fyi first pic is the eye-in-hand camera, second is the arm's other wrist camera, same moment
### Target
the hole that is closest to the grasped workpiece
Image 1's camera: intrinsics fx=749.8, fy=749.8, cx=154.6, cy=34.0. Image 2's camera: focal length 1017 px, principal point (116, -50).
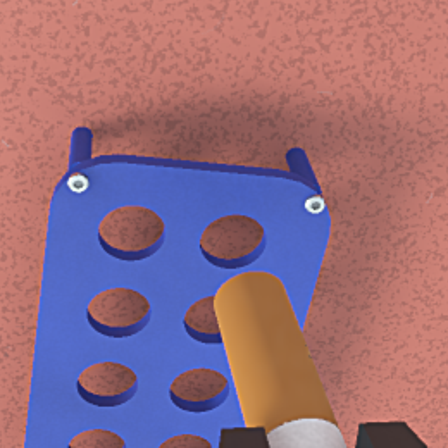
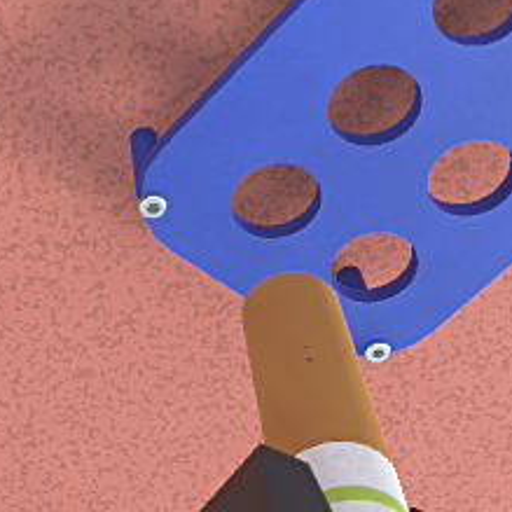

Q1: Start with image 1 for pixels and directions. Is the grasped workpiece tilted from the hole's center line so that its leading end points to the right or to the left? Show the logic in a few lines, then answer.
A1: Leading end at (249, 297)
20 mm back along its center line: (277, 385)
If it were straight, that would be at (268, 381)
The difference has a component of 8.4 px to the right
At about 5.85 px/mm, that's 8.4 / 5.85 = 1.4 mm
Its rear end leans asin(1.4 / 20) = 4° that way, so its leading end points to the left
So: left

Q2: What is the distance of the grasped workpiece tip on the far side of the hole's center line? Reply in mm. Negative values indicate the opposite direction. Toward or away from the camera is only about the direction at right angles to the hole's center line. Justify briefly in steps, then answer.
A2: Image 1: leading end at (249, 297), hole at (233, 242)
Image 2: leading end at (290, 311), hole at (276, 201)
Let g be the gap along the axis, d the offset away from image 1's camera, and s the offset to the right in image 1
s ≈ 0.7 mm
In image 1 it looks 10.7 mm out along the axis: 0.64 g + 0.77 d = 10.7
In image 2 it looks 15.3 mm out along the axis: 0.63 g - 0.63 d - 0.46 s = 15.3
Solving: g = 21.1 mm, d = -3.7 mm
So: -3.7

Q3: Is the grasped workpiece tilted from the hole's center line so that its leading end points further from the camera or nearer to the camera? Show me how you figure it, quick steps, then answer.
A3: If it were straight, the grasped workpiece would be seen about 44° from end-on
It's seen about 48° from end-on
Its rear end leans 48 - 44 = 4° further from the camera, so its leading end points nearer to the camera
So: nearer

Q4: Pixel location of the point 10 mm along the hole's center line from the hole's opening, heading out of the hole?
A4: (240, 273)

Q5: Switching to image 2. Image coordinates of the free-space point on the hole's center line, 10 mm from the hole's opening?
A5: (288, 241)

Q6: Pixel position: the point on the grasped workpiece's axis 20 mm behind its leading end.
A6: (316, 414)

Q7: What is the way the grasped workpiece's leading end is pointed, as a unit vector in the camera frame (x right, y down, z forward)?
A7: [0.00, -0.31, 0.95]

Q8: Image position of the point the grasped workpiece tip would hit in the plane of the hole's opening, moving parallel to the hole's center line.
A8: (263, 218)

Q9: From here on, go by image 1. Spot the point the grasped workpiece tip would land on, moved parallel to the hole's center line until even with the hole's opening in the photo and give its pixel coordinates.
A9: (233, 228)

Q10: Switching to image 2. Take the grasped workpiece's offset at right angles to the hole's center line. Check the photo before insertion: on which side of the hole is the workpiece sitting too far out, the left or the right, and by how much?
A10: The left, 2.7 mm

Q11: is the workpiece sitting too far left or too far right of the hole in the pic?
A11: too far left
